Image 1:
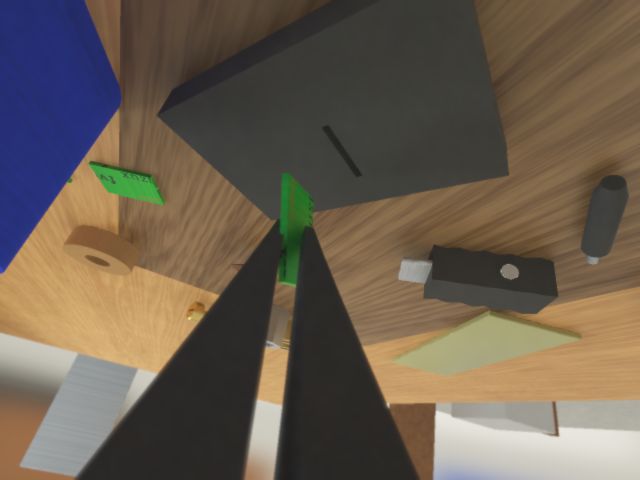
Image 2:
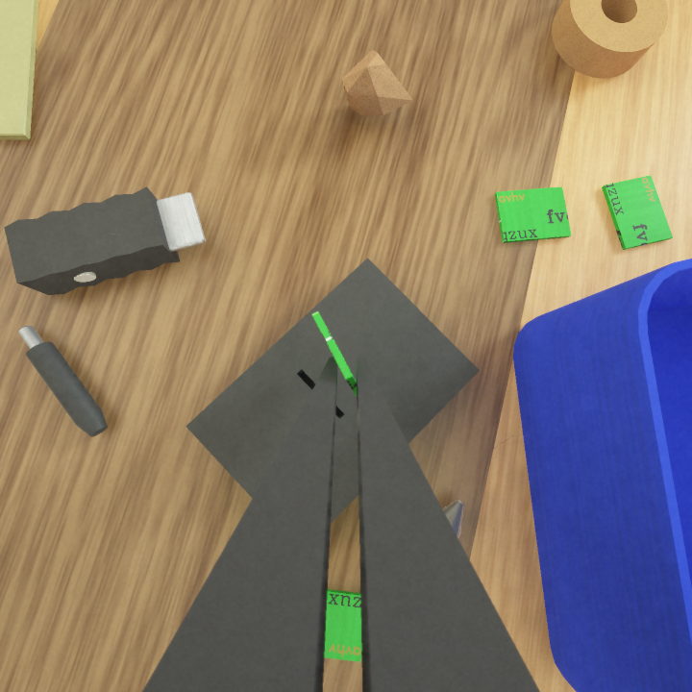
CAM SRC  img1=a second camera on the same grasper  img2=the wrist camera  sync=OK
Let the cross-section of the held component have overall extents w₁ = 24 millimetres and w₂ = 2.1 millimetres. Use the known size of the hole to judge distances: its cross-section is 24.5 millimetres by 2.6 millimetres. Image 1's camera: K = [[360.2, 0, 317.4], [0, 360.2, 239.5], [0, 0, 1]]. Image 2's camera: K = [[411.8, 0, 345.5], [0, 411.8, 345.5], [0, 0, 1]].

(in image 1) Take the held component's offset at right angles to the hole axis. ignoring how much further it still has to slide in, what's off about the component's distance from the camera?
it's too far

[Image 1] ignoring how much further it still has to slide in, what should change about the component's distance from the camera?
make it closer

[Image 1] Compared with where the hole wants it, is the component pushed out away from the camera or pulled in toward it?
Pushed out

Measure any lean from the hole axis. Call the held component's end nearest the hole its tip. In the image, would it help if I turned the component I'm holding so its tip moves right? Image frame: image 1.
Yes

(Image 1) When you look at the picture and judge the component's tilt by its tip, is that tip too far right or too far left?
The tip is too far left.

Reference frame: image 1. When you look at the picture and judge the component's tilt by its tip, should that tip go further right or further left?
The tip should go further right.

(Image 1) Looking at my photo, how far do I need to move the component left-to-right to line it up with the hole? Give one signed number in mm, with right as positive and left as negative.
+11.3 mm

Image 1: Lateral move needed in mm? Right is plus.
11.3 mm

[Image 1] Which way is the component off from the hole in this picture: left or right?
left

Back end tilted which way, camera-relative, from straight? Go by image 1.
Away from the camera.

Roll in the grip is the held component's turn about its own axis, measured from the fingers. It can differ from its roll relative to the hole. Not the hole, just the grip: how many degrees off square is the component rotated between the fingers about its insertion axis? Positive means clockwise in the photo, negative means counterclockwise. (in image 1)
-27°

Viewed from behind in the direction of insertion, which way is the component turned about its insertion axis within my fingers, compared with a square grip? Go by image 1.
Anticlockwise

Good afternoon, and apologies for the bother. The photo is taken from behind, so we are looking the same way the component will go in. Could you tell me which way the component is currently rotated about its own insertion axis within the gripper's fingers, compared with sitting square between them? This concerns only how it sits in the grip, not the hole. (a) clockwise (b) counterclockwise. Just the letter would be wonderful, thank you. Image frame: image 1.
b

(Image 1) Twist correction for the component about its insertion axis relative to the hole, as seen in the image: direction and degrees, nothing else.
counterclockwise 17°
